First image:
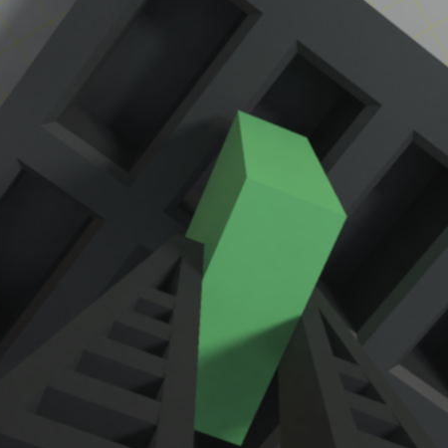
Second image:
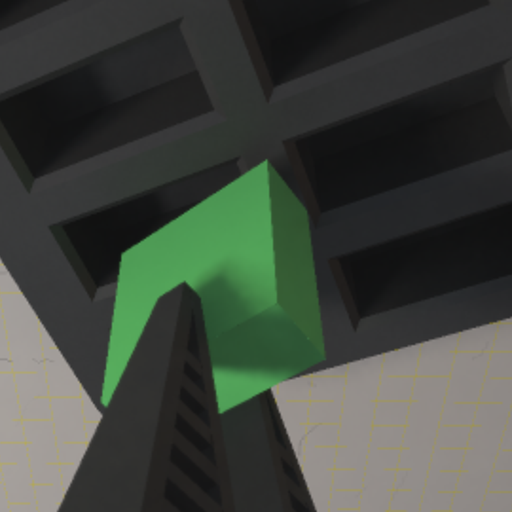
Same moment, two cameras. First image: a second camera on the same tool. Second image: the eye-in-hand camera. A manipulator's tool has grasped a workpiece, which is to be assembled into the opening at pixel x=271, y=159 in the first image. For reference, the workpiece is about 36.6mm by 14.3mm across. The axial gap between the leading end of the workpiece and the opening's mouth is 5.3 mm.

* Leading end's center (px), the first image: (236, 208)
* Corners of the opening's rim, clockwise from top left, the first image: (298, 53), (368, 107), (246, 259), (176, 210)
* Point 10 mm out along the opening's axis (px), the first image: (275, 172)
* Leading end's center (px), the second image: (212, 232)
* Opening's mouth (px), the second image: (162, 233)
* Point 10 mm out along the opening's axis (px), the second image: (160, 260)
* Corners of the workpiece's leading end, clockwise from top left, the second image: (122, 253), (266, 159), (307, 210), (163, 297)
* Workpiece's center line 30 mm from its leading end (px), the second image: (210, 323)
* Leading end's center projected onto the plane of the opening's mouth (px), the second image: (212, 219)
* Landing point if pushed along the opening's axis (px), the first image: (235, 200)

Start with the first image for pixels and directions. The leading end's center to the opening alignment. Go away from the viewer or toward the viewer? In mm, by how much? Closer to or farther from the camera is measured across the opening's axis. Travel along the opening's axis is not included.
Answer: Toward, 7.3 mm

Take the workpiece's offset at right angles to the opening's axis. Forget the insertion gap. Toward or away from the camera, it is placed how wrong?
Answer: Too far away from the camera

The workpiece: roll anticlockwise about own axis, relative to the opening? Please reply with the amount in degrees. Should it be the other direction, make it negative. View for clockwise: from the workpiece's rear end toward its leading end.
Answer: 15

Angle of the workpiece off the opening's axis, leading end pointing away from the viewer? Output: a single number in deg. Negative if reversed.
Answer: 0

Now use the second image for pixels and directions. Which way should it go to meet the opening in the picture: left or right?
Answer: Left
